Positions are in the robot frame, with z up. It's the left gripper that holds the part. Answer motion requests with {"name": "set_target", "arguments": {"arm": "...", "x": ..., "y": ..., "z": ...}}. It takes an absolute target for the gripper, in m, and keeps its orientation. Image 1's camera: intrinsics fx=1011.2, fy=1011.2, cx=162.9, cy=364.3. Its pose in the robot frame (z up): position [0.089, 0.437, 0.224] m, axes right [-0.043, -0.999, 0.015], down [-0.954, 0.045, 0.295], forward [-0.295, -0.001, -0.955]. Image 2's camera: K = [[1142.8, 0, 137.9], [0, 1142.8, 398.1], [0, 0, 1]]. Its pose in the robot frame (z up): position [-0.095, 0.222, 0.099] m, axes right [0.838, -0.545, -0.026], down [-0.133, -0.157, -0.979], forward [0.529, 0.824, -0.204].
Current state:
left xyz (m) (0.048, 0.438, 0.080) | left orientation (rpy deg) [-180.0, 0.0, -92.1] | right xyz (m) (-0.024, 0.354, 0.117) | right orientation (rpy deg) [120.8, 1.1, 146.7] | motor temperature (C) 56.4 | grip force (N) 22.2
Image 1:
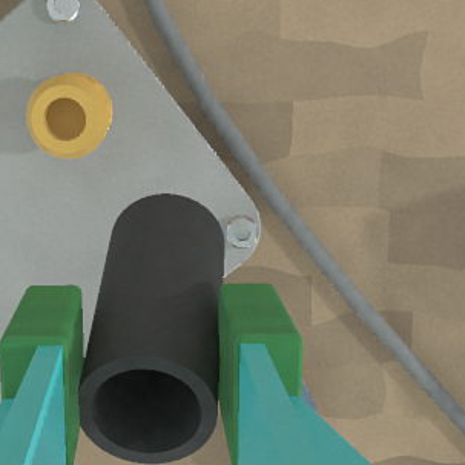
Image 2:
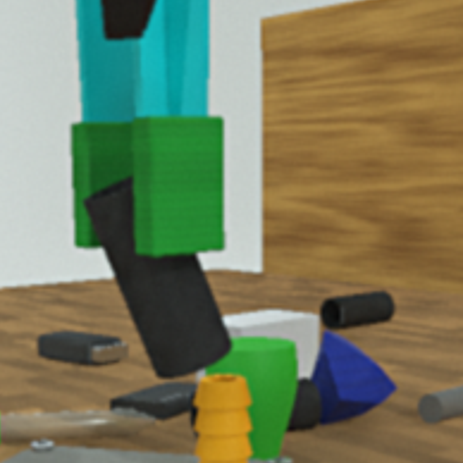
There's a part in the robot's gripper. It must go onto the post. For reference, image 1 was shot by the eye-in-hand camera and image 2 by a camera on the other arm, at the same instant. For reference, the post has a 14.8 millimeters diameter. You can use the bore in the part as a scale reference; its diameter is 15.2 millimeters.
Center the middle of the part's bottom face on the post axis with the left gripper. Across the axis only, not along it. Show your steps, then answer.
Now at (0.048, 0.438, 0.080)
Move by (0.021, 0.017, 0.000)
x: 0.048 + 0.021 = 0.069
y: 0.438 + 0.017 = 0.455
z: 0.080 + 0.000 = 0.080
Answer: {"name": "set_target", "arguments": {"arm": "left", "x": 0.069, "y": 0.455, "z": 0.080}}

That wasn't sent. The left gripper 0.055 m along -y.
{"name": "set_target", "arguments": {"arm": "left", "x": 0.048, "y": 0.383, "z": 0.080}}

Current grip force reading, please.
22.2 N
